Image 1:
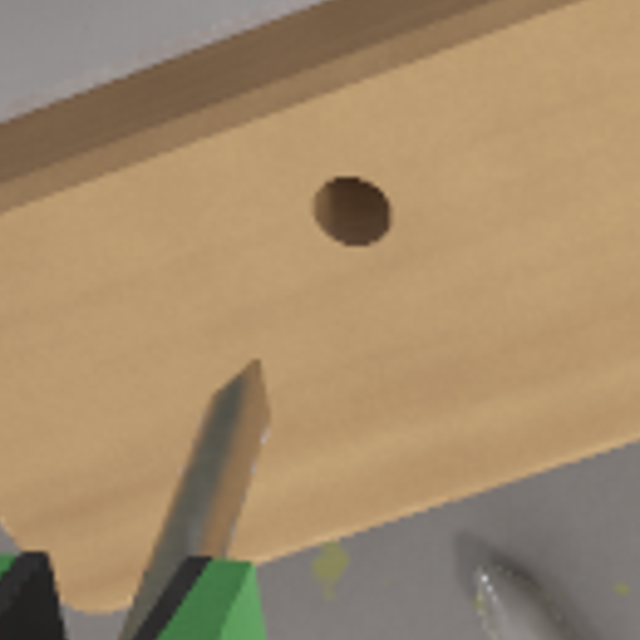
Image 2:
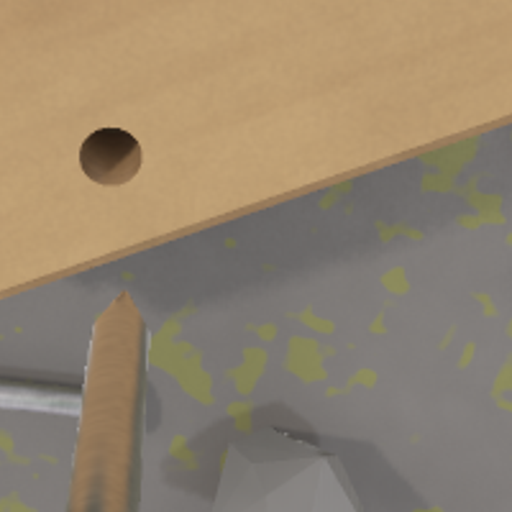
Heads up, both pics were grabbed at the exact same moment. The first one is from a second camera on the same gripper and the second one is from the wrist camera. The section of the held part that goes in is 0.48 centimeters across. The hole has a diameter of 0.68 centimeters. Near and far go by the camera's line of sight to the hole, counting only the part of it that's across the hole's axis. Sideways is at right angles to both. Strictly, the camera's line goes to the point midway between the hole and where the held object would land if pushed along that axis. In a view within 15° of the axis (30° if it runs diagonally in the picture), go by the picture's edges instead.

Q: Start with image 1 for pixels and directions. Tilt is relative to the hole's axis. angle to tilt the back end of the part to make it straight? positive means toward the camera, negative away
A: -2°
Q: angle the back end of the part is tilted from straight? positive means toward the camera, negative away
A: +2°
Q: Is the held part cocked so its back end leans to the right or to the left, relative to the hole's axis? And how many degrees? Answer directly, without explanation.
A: 2° right
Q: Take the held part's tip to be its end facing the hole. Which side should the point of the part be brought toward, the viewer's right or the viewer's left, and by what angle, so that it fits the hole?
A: The viewer's right, 2°
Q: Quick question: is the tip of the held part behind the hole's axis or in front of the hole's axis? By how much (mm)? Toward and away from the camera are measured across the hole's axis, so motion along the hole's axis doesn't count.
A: 1 mm in front
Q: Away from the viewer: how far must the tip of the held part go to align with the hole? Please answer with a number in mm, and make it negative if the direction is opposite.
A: 1
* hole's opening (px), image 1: (352, 212)
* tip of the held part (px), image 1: (256, 363)
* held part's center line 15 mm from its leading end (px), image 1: (217, 475)
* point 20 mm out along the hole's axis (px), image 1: (301, 334)
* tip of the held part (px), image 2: (124, 294)
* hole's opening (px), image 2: (110, 156)
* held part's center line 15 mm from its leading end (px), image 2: (115, 389)
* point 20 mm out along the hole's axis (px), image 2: (108, 237)
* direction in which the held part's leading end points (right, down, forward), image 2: [0.11, -0.32, 0.94]
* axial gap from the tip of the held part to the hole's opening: 27 mm
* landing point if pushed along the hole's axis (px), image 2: (125, 173)
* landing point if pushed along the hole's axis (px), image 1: (331, 191)
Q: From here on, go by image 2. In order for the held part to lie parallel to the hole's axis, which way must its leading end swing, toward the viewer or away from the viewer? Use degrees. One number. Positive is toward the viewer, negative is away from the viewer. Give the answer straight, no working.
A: 0
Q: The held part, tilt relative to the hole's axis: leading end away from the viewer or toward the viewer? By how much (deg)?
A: 0°
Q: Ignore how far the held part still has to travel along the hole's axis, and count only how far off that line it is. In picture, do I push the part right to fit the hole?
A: No
